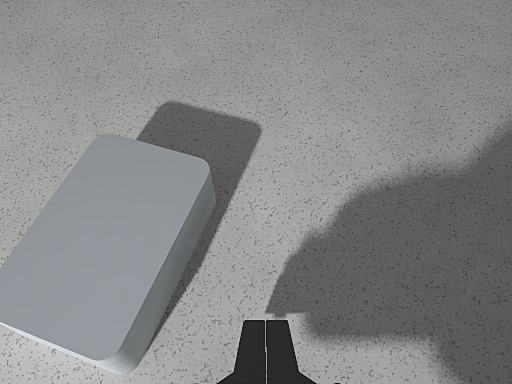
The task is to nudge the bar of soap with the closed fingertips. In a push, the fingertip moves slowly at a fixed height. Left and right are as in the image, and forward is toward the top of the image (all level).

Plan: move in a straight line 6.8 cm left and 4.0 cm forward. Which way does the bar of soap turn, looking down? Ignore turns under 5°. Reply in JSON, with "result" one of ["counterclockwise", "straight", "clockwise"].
{"result": "straight"}
